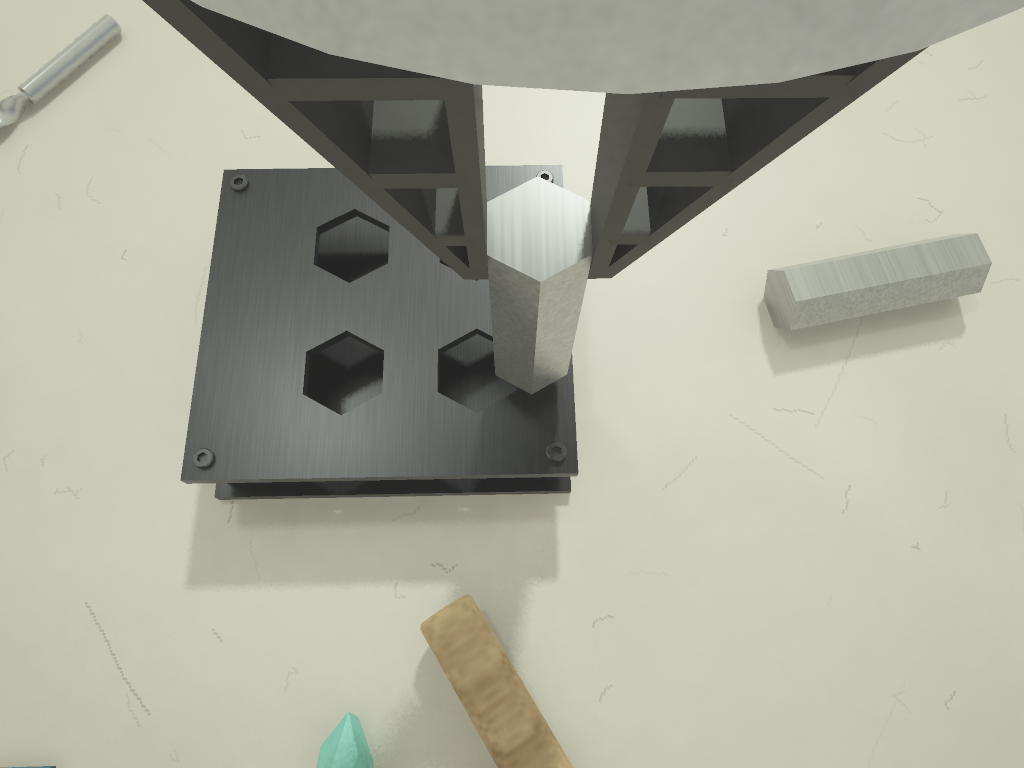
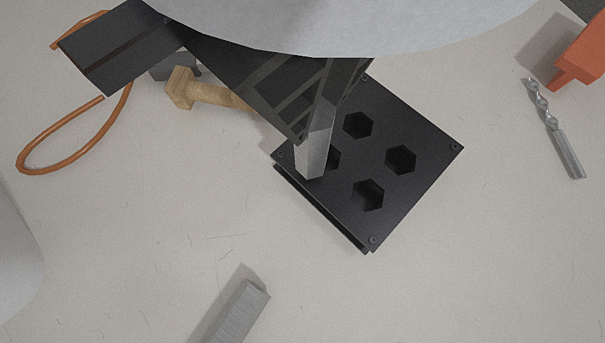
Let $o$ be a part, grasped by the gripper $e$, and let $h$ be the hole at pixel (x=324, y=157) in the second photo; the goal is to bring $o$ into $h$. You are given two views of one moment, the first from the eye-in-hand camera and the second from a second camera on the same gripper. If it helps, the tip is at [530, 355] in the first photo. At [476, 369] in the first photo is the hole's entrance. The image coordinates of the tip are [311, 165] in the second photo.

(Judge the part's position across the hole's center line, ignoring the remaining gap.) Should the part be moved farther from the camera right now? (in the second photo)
Yes
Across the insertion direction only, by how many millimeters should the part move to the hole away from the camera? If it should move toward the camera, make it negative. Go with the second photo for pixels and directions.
+11.4 mm
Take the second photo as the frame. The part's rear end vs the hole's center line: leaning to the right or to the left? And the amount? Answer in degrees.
Left, 1 degree
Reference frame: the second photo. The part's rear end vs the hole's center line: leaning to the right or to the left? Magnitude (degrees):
Left, 1 degree
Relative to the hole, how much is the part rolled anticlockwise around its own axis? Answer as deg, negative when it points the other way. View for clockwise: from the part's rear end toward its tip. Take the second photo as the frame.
0
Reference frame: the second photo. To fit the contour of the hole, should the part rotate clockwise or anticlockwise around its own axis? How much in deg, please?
0 degrees
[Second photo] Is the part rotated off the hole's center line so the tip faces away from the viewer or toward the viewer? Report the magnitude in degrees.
Toward, 1 degree
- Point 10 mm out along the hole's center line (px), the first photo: [475, 355]
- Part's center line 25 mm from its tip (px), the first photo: [533, 314]
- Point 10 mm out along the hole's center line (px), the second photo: [326, 151]
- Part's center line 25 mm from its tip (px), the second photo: [312, 148]
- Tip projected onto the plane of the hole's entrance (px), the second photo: [310, 170]
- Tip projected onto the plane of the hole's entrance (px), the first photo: [529, 369]
